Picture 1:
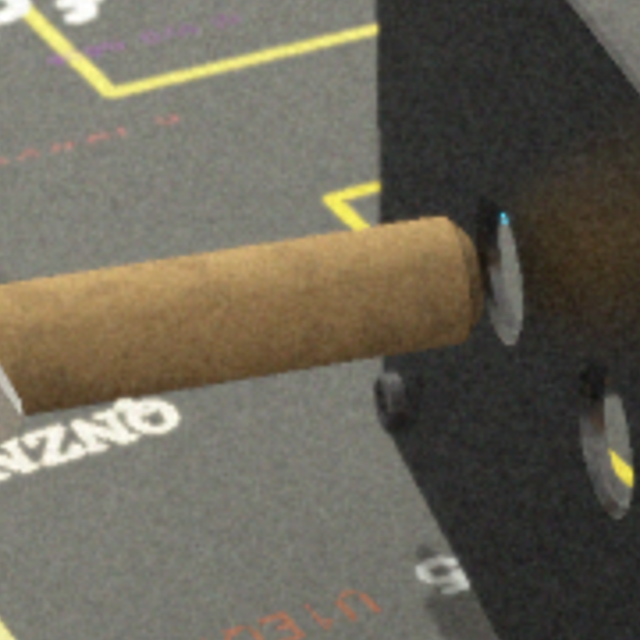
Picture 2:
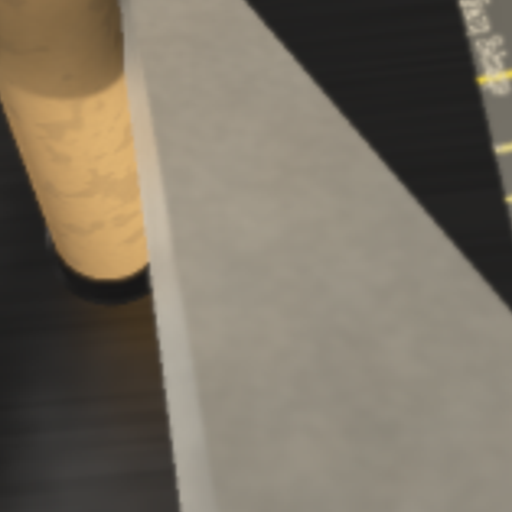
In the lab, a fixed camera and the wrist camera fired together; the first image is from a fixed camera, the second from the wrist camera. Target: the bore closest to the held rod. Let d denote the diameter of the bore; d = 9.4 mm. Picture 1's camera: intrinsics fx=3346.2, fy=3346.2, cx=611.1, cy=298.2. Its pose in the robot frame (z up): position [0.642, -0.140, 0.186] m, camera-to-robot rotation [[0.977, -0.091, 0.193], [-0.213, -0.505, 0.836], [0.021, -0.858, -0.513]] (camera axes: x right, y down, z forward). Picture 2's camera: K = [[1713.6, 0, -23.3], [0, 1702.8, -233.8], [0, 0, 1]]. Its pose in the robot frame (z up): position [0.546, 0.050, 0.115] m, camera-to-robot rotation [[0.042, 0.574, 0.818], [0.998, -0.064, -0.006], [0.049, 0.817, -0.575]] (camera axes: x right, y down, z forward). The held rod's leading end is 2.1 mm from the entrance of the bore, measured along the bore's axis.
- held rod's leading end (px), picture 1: (469, 277)
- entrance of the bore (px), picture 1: (498, 270)
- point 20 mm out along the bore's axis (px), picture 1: (218, 315)
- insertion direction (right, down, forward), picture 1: [0.94, -0.15, 0.30]
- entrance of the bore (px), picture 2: (111, 239)
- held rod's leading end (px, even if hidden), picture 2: (109, 228)
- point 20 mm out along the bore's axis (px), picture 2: (82, 145)
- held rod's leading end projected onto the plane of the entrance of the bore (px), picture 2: (112, 237)
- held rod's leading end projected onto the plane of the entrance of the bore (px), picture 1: (498, 272)
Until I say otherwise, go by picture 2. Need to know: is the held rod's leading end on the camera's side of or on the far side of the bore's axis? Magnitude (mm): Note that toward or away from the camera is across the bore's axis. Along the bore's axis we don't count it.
far side, 0.1 mm
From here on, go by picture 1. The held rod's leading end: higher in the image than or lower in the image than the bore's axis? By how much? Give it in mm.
lower, 0.1 mm
